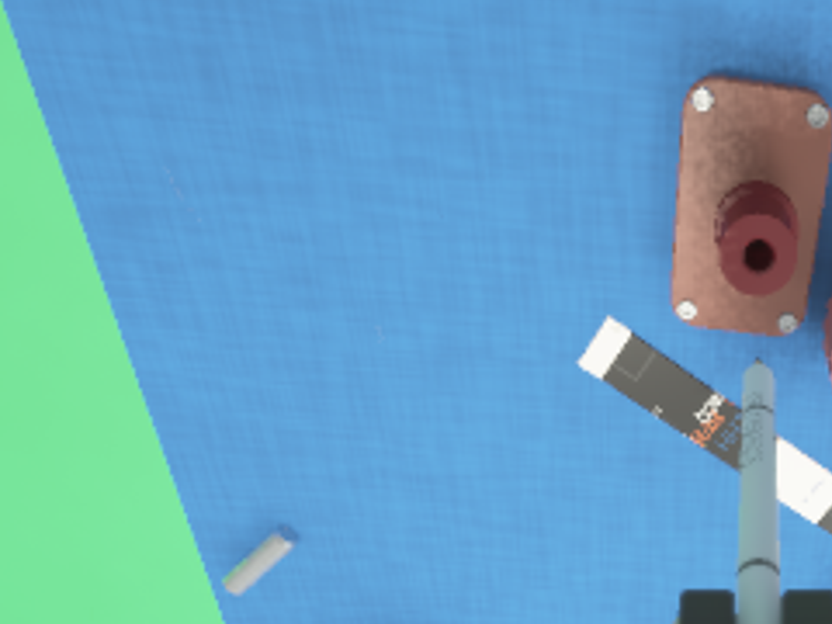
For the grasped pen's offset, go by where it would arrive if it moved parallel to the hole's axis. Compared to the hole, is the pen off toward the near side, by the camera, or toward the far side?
Toward the far side, 14.8 mm.
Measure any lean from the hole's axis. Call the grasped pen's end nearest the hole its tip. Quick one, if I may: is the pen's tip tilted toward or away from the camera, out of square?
Toward
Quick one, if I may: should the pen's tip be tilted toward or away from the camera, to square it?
Away
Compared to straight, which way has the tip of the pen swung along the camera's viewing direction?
Toward the camera
